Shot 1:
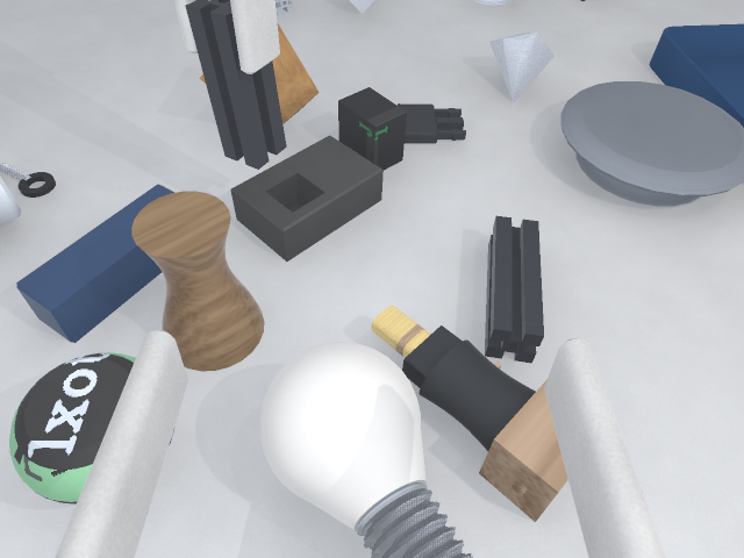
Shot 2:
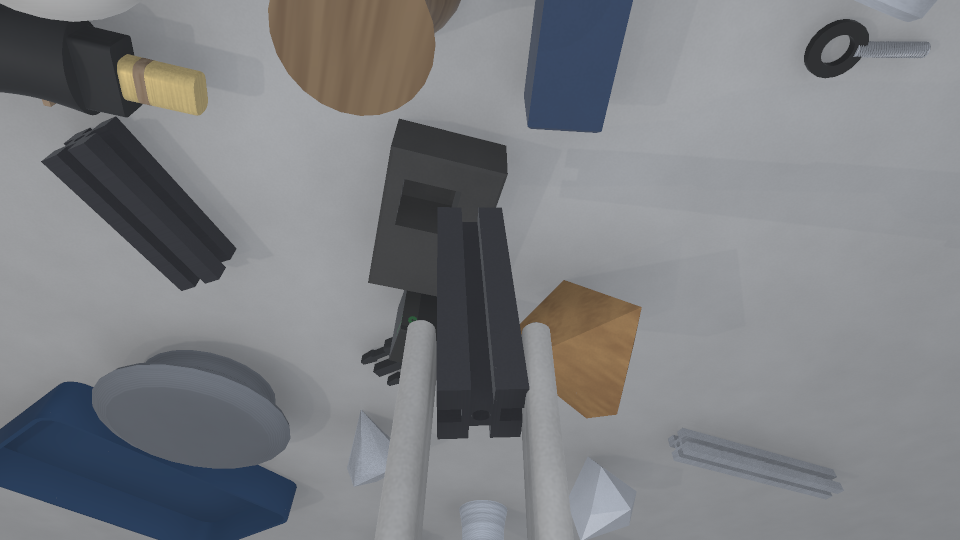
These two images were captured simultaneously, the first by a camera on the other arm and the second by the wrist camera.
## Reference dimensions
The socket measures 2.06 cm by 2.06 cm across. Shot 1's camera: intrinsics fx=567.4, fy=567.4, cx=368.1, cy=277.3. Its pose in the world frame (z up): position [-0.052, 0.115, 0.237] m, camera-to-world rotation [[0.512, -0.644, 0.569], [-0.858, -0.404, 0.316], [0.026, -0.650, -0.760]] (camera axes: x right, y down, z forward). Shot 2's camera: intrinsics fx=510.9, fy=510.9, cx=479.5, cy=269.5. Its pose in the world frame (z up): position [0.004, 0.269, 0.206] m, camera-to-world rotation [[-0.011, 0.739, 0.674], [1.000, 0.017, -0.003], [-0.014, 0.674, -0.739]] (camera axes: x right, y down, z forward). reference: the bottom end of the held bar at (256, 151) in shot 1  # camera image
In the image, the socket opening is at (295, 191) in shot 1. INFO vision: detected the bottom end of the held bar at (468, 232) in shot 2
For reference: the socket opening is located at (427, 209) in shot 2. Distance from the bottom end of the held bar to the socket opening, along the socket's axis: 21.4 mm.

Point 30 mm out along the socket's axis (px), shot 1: (290, 140)
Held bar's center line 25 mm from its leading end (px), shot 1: (245, 102)
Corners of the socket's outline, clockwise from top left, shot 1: (265, 191), (297, 172), (325, 192), (292, 212)
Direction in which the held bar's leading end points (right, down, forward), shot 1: [0.03, 0.68, 0.73]
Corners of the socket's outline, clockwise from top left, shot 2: (403, 178), (461, 192), (448, 236), (394, 224)
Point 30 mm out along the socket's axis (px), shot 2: (419, 264)
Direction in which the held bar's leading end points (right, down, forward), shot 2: [-0.06, -0.67, 0.74]
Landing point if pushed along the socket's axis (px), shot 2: (470, 195)
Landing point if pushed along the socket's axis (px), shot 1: (261, 187)
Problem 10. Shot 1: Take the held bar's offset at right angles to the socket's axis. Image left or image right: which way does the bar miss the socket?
Image left
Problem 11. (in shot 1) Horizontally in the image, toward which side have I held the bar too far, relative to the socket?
The left.
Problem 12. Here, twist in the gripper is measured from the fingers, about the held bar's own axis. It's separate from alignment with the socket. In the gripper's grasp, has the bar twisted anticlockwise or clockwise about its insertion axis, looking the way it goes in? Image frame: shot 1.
Clockwise
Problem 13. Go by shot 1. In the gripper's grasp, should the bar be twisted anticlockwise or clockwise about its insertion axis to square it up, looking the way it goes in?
Anticlockwise
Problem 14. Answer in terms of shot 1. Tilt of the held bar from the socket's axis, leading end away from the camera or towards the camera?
Towards
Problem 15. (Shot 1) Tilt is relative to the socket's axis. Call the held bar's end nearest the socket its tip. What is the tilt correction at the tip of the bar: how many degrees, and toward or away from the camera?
2.8° away from the camera
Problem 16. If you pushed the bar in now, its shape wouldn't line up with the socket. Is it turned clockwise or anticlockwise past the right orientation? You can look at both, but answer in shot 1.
It's turned anticlockwise past it.
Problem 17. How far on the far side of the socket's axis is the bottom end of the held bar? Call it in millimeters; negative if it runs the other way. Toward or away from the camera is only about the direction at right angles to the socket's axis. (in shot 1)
6
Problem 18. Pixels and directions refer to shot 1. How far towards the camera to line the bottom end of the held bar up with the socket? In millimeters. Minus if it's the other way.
6
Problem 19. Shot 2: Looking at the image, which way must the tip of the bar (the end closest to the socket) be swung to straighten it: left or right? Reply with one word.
right
